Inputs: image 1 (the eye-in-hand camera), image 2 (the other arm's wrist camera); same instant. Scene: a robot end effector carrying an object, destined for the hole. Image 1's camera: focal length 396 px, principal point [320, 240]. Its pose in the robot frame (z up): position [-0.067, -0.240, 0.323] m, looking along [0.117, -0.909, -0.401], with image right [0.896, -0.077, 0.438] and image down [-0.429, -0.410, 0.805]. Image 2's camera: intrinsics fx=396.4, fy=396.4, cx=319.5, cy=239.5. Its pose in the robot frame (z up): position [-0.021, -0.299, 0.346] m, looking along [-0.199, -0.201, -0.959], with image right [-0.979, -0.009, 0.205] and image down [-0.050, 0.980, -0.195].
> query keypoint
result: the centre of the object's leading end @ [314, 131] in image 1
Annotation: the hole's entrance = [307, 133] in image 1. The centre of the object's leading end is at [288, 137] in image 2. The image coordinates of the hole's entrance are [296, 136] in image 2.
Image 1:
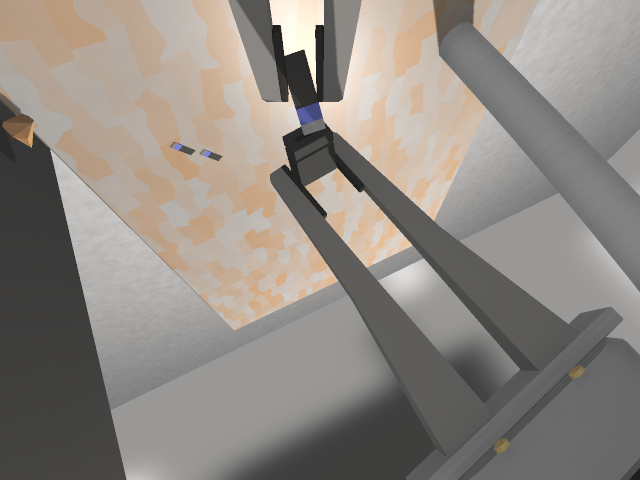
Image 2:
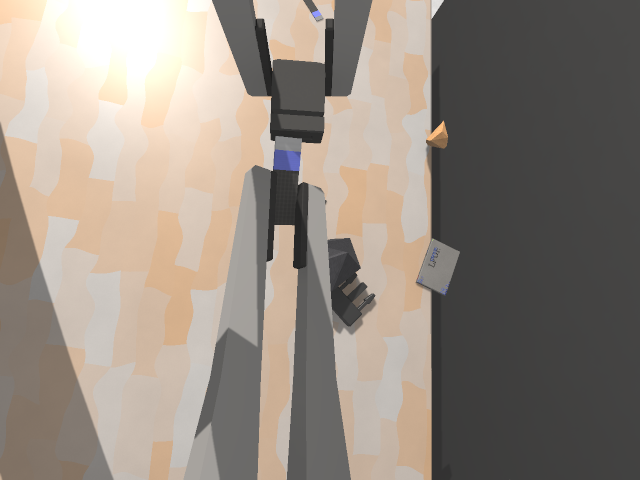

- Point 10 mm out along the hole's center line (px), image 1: [303, 113]
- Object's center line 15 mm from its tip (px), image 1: [303, 91]
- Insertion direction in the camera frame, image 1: [0.10, 0.45, 0.89]
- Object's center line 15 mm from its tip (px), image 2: [285, 186]
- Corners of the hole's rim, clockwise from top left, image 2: [281, 134], [312, 136], [311, 139], [281, 137]
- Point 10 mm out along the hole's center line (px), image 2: [295, 167]
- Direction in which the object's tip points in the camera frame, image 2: [0.10, -0.97, -0.22]
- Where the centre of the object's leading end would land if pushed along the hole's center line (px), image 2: [288, 134]
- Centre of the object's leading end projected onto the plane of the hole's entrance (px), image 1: [314, 133]

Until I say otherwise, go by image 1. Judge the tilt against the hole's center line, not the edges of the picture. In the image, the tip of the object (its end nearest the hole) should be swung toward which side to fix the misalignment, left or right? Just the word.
left

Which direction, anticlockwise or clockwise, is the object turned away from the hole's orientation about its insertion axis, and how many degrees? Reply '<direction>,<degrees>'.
clockwise,16

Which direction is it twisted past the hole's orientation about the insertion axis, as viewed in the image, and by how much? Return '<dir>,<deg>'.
clockwise,16

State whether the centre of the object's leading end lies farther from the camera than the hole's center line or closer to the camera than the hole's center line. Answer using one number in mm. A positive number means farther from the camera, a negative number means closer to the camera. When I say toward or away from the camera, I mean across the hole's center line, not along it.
-0.5

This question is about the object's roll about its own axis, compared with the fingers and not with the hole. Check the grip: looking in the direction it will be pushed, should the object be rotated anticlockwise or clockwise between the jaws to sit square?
It should be rotated clockwise between the jaws.

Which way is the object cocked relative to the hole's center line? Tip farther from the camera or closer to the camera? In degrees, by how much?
21 deg closer

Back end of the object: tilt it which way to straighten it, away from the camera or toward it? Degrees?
Toward the camera, 21°

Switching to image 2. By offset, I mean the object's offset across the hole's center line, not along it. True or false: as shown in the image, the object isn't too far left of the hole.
False

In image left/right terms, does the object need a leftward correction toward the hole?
No

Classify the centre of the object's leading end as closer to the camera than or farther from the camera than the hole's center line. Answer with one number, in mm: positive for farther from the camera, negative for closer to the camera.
-1.6
